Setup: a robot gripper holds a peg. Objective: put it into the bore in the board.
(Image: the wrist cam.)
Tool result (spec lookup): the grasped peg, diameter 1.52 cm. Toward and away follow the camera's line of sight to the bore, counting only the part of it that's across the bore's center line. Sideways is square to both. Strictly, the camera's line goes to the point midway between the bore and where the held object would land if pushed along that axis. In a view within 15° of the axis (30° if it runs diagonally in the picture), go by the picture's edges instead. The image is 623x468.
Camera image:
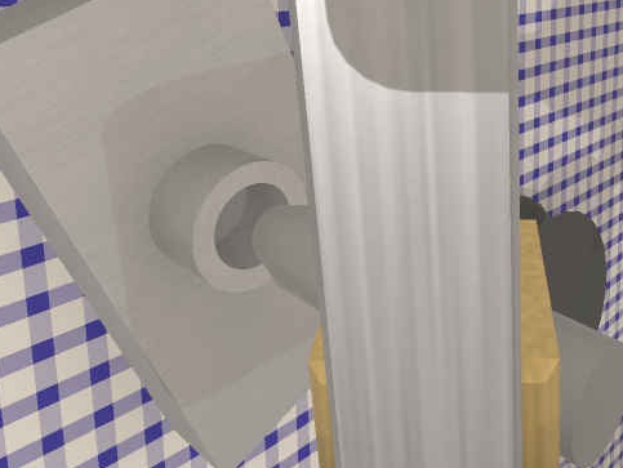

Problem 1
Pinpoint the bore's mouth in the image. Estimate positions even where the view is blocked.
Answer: (254, 226)
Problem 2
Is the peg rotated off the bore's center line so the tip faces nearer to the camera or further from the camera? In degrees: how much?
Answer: nearer, 2°
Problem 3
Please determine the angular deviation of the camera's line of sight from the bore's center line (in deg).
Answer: 39°
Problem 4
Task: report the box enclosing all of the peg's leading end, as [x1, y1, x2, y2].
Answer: [251, 205, 296, 257]
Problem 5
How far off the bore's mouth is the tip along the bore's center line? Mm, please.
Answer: 7.0 mm
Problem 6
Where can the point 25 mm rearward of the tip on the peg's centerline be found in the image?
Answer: (368, 280)
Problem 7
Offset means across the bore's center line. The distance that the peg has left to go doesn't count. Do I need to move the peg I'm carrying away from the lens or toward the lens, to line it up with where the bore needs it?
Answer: I need to move it away from the lens.
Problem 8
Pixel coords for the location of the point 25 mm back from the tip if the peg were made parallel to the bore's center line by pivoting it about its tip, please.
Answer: (366, 275)
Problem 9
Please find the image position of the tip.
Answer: (274, 231)
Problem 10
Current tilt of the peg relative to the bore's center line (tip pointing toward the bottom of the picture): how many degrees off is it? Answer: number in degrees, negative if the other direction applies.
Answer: -1
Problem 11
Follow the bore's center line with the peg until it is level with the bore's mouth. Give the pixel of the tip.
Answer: (253, 221)
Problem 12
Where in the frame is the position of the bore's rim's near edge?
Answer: (221, 210)
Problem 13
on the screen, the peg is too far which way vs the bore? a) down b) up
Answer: b
